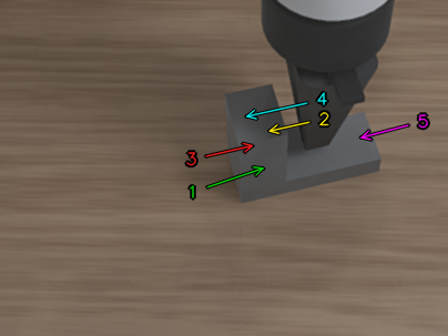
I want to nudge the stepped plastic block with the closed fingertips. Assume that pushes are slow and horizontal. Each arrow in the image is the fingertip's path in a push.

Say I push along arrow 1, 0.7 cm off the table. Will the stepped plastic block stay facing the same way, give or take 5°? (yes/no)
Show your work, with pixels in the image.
The push goes from (207, 187) to (262, 168).
In the image, it goes mostly right.
The center of mass is at (279, 147). Projected to the push's height, it's at (279, 163).
The push's line passes through the center of mass.
Pushing right, through the center of mass, slides it with almost no turn.
Answer: yes
